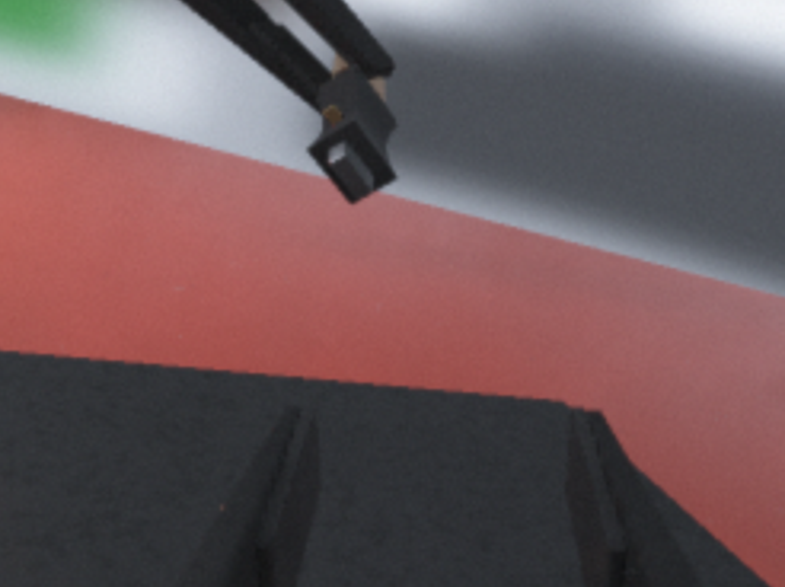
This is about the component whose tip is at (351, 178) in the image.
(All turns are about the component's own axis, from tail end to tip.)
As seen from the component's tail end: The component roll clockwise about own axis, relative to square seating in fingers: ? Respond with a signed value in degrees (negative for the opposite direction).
-19
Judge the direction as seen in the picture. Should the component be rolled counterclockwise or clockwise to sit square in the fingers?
Counterclockwise
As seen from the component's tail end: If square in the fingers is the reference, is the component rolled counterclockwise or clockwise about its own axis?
Counterclockwise
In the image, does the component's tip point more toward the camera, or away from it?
Toward
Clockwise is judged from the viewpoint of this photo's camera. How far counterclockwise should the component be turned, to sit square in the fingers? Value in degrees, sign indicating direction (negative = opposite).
19
